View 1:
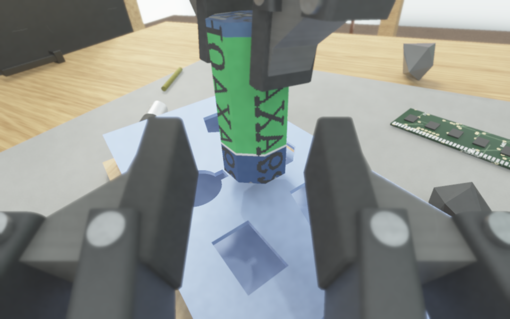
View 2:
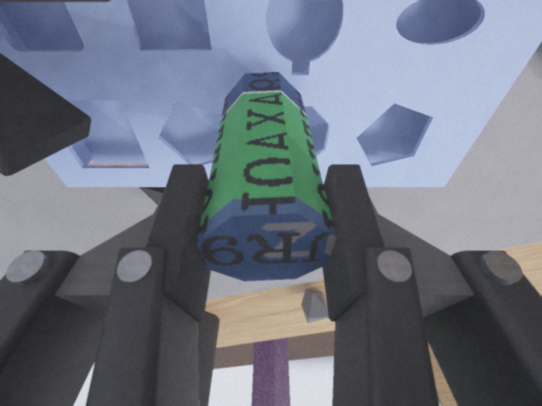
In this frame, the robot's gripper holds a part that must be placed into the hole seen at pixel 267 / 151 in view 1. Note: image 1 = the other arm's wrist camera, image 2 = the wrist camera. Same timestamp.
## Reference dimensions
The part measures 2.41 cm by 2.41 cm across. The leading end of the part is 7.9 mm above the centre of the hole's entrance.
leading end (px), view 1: (255, 164)
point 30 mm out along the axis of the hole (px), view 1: (265, 93)
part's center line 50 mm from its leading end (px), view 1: (250, 29)
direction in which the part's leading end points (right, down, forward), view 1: [0.03, 0.82, 0.58]
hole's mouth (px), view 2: (295, 138)
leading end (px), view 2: (263, 110)
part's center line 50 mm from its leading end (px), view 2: (267, 238)
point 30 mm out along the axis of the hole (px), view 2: (301, 188)
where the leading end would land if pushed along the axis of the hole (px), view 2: (264, 100)
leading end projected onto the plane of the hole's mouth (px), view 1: (257, 178)
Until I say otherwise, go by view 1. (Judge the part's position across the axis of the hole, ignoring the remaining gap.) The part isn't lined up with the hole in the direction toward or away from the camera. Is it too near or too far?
Too near
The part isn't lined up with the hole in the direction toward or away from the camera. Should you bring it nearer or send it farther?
Farther
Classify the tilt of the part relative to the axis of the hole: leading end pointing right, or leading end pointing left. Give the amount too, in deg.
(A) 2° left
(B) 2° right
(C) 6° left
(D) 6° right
A
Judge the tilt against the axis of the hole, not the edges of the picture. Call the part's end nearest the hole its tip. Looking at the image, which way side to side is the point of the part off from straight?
Left
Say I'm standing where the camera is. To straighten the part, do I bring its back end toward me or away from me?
Toward
